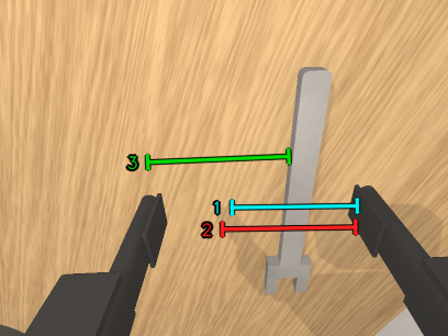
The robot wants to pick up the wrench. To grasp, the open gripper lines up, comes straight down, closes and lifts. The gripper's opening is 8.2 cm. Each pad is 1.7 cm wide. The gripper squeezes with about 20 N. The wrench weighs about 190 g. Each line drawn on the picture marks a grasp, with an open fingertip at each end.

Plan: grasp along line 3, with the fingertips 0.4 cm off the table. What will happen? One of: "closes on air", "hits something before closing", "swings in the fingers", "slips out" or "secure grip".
hits something before closing
